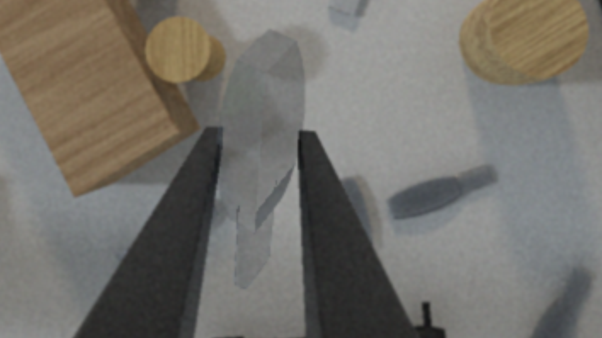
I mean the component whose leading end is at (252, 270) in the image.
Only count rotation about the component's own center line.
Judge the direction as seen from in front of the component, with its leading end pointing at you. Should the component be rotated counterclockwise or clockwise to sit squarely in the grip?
clockwise

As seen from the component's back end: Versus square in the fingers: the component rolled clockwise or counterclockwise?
clockwise

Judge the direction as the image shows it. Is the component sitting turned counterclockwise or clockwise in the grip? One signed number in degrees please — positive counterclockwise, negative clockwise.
-31
